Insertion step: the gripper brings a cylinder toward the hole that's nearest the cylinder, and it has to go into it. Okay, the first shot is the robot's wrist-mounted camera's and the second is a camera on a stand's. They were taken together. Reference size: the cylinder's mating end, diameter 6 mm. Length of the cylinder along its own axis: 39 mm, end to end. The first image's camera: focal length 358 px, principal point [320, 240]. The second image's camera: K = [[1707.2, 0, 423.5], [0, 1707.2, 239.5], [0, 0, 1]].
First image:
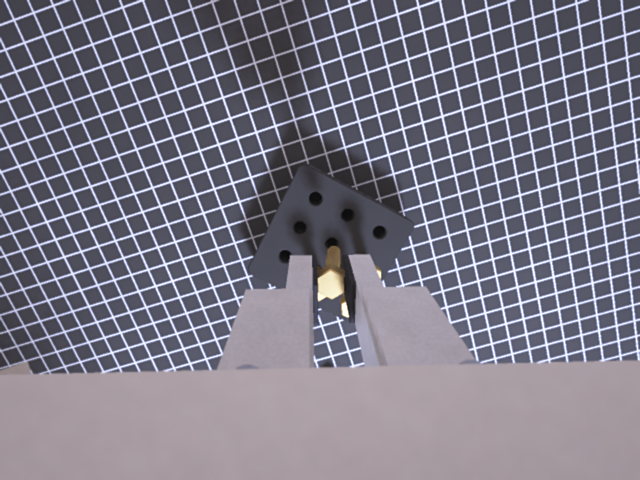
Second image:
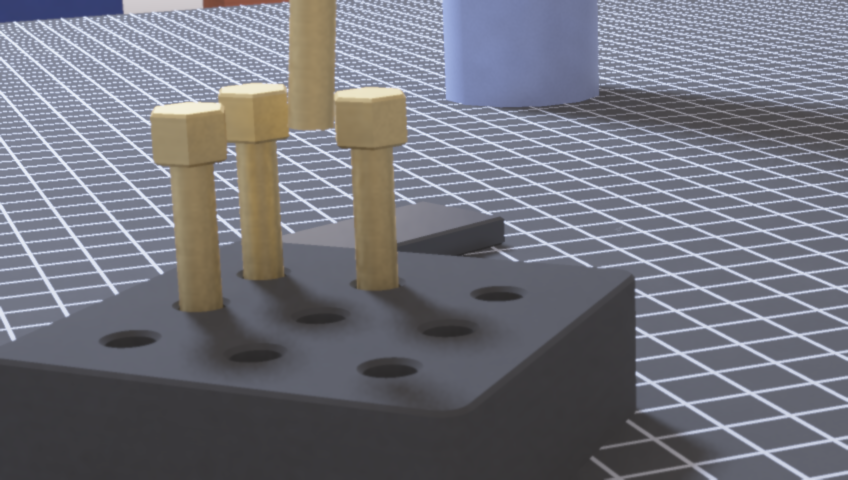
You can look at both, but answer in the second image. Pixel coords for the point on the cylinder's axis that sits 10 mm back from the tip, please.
[312, 50]
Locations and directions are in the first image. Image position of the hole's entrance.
[331, 244]
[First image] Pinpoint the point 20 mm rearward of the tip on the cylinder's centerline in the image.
[332, 266]
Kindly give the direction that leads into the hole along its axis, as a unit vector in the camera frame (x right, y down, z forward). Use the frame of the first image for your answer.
[-0.01, -0.24, 0.97]
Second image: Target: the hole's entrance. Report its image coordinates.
[320, 315]
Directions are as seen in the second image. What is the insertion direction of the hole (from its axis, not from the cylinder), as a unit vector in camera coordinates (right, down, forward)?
[0.04, 0.97, 0.24]
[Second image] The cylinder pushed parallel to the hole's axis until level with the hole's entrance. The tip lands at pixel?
[321, 321]
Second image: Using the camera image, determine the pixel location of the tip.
[310, 127]
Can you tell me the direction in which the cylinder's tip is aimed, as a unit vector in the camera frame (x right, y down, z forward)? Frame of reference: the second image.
[-0.03, 0.98, 0.21]
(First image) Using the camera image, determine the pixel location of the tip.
[333, 252]
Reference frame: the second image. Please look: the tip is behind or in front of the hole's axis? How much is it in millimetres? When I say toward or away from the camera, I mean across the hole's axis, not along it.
In front, 3.0 mm
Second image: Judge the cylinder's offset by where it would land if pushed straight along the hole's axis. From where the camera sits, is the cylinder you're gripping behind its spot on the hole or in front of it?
In front
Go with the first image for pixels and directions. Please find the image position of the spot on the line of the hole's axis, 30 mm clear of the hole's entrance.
[334, 260]
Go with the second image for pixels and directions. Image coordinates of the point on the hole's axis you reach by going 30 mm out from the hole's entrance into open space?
[308, 95]
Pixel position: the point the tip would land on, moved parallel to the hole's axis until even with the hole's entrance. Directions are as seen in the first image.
[331, 238]
